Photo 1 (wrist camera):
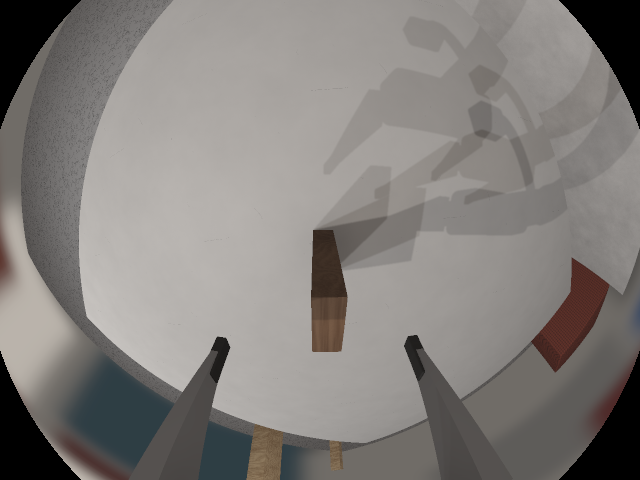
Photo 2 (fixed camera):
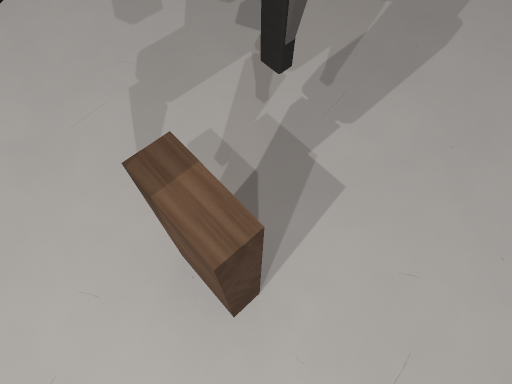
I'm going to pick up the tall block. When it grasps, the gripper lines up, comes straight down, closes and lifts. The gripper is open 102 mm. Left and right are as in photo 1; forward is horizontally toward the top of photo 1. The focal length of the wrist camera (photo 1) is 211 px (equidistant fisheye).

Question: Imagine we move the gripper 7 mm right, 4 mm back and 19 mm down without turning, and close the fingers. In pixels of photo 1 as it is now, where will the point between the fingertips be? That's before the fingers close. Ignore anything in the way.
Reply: (327, 328)

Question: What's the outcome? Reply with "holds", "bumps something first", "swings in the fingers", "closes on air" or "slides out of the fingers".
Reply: closes on air

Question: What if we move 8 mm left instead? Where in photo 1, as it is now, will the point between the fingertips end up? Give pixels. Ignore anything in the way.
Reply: (302, 348)

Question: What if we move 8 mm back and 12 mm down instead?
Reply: (317, 340)
